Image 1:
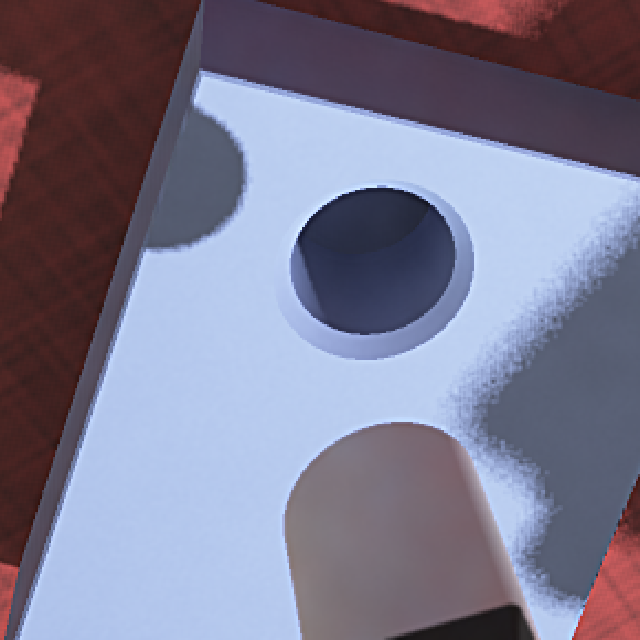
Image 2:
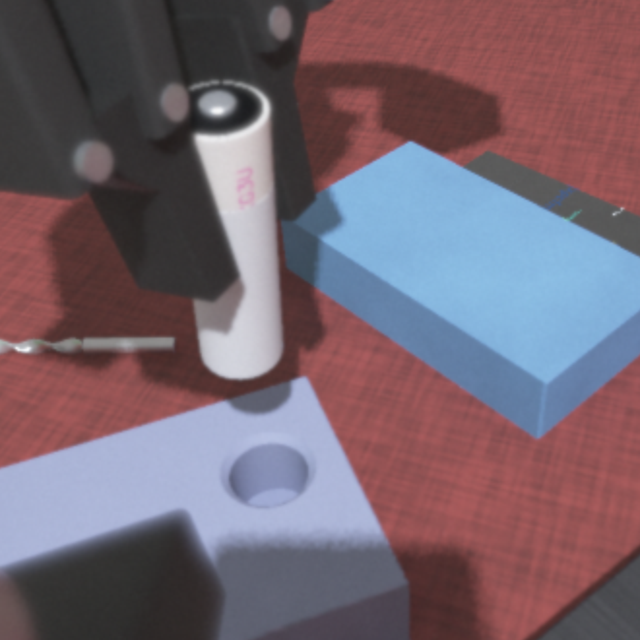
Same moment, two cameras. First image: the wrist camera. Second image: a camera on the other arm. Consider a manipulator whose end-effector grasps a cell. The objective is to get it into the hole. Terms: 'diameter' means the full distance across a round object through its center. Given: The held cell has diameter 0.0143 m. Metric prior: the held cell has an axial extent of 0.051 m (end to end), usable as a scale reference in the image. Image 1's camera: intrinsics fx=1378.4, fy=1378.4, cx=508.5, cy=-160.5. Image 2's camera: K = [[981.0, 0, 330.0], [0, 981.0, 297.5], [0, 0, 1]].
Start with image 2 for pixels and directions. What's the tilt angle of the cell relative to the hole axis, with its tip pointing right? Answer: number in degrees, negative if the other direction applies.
-3

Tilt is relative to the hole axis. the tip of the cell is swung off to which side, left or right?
left

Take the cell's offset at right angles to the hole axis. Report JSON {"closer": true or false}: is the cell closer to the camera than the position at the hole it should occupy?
{"closer": false}

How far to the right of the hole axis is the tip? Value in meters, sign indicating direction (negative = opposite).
-0.0011

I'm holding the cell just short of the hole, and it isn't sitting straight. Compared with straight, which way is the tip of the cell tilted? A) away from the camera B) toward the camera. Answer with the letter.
A

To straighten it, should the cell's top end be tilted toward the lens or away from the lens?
Away from the lens, 5 degrees.
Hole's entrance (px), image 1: (375,271)
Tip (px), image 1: (382,505)
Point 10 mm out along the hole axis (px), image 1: (385,334)
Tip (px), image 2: (242,349)
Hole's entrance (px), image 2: (268,468)
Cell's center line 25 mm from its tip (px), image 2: (231,242)
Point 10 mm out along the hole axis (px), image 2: (262,434)
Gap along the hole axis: 0.0305 m
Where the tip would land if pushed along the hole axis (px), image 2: (261,461)
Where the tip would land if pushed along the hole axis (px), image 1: (350,273)
